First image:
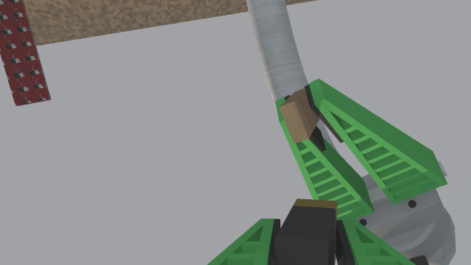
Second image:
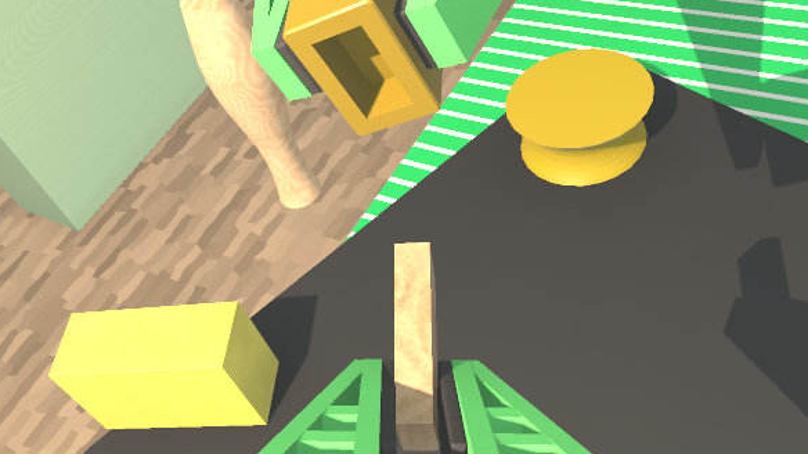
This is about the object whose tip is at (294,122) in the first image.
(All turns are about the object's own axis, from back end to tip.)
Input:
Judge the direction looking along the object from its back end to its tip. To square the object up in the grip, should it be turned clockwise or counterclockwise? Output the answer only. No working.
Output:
clockwise

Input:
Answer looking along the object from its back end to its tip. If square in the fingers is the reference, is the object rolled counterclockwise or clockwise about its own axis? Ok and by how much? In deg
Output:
7° counterclockwise
